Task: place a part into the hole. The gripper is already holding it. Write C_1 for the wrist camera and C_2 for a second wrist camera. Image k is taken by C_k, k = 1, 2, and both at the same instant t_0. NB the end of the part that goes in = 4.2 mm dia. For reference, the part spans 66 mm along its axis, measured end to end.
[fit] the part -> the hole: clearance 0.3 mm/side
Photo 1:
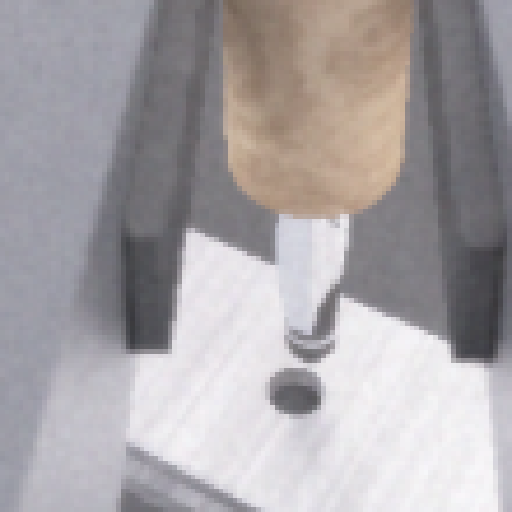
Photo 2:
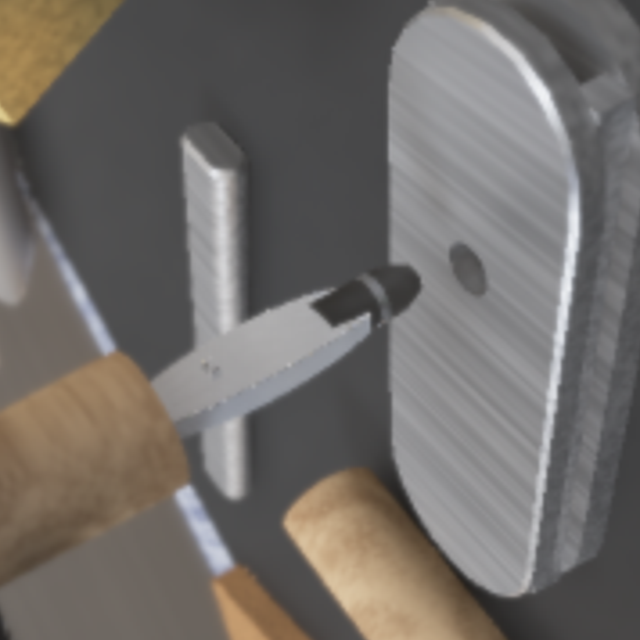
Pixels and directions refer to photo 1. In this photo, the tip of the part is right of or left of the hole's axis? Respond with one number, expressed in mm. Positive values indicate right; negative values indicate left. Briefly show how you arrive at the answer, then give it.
Tip at (310, 350), hole at (295, 391)
Gap along the axis ≈ 4.0 mm
Pushed straight in, it lands at (310, 381)
Its miss has a component of 14.4 px right
Scale that way ≈ 12.44 px/mm
Offset = 14.4 / 12.44 = 1.2 mm
Final answer: 1.2
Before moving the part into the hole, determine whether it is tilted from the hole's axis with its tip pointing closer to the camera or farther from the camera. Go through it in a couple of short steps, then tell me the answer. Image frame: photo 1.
If it were straight, the part would be seen about 37° from end-on
It's seen about 35° from end-on
Its tail end leans 37 - 35 = 2° closer to the camera, so its tip points farther from the camera
Final answer: farther
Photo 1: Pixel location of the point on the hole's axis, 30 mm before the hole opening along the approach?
(297, 128)
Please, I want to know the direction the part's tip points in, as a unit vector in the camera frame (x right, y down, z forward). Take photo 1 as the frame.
[0.02, 0.74, 0.67]
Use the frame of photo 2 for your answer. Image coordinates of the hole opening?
(468, 269)
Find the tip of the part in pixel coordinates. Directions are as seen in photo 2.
(411, 278)
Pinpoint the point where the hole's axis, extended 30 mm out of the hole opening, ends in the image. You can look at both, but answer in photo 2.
(127, 446)
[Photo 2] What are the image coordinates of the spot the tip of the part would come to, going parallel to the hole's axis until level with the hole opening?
(457, 254)
